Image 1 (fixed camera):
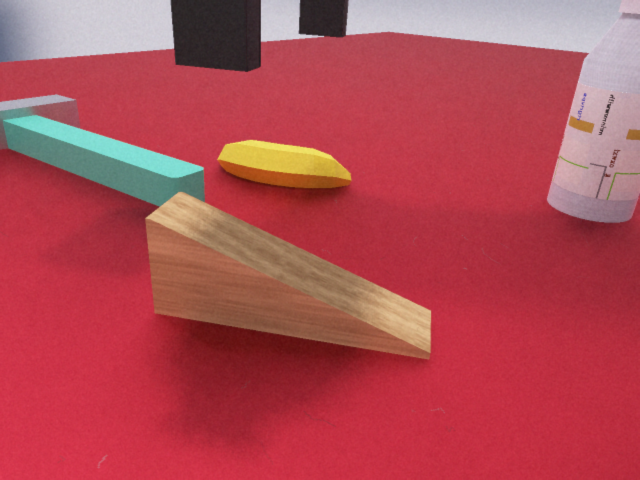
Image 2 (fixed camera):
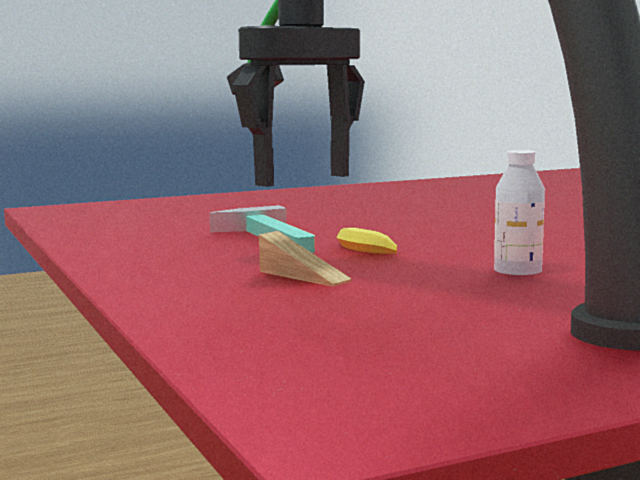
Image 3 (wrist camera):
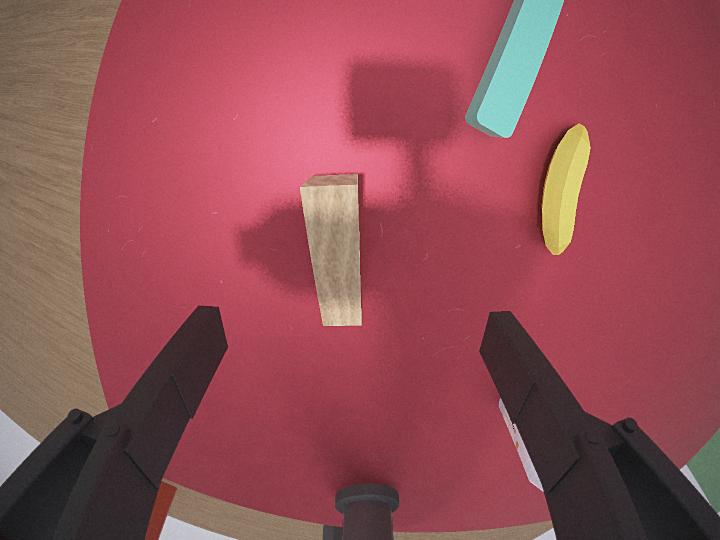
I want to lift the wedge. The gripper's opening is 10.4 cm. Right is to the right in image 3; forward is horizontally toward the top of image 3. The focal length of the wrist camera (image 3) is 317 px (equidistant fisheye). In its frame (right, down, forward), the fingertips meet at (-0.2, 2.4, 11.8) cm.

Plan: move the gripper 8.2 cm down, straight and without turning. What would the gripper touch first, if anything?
Nothing
